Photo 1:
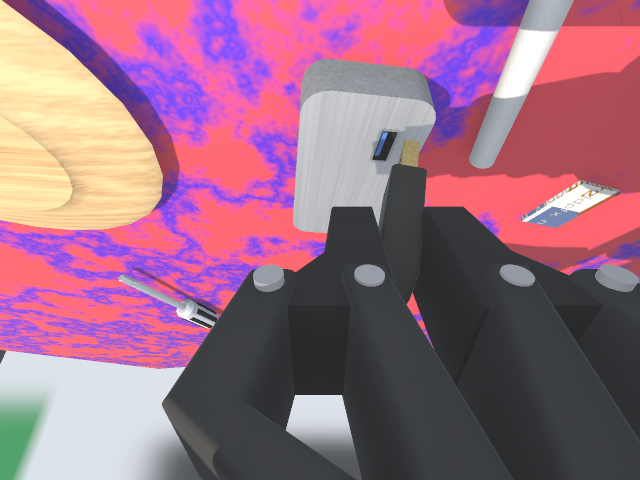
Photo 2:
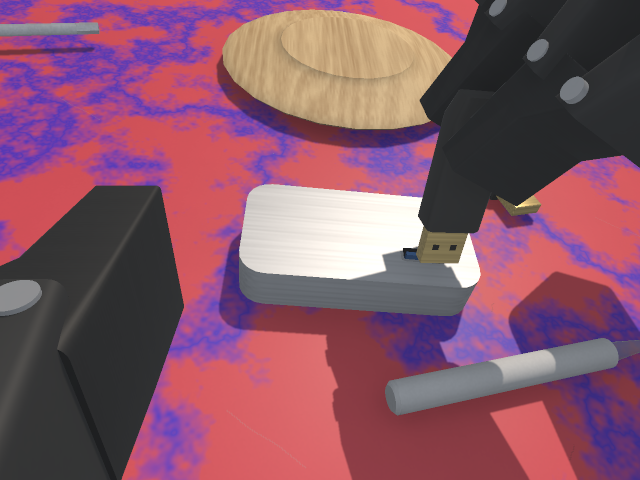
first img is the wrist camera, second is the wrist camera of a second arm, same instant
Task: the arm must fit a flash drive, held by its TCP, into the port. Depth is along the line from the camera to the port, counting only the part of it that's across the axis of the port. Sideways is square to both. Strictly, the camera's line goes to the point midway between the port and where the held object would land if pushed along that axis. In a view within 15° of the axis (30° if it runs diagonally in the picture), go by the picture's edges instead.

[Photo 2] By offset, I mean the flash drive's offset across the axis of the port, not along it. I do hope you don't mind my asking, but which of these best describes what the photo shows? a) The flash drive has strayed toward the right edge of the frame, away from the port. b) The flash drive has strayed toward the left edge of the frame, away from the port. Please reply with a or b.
a
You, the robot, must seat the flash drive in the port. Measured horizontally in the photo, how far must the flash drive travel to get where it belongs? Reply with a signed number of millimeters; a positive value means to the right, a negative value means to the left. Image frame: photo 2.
-4.4 mm
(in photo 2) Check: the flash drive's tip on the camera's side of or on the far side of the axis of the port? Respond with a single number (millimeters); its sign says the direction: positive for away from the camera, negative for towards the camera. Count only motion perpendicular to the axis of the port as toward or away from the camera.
-4.8
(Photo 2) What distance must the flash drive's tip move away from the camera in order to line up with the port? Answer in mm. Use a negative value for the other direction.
4.8
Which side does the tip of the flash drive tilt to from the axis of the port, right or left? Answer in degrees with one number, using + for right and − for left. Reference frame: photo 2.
5
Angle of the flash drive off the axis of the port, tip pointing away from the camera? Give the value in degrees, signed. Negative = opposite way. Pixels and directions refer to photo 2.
-12
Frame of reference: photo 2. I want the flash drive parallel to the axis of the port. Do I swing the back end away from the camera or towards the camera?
Towards
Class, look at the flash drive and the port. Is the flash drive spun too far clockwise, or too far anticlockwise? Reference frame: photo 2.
anticlockwise
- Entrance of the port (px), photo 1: (384, 146)
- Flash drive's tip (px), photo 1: (407, 155)
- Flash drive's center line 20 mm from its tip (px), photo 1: (401, 205)
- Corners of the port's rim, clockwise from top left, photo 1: (382, 130), (397, 132), (385, 160), (371, 159)
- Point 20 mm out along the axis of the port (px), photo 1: (391, 196)
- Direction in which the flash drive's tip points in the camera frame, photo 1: [0.23, -0.83, 0.50]
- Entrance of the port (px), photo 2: (422, 254)
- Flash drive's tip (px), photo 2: (436, 259)
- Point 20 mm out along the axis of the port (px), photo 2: (441, 207)
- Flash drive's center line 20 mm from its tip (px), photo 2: (454, 199)
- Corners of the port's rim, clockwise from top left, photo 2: (402, 247), (440, 250), (443, 262), (404, 258)
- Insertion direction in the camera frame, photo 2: [-0.12, 0.69, 0.71]
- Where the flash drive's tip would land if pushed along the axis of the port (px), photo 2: (432, 270)
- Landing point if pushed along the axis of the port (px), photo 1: (405, 143)
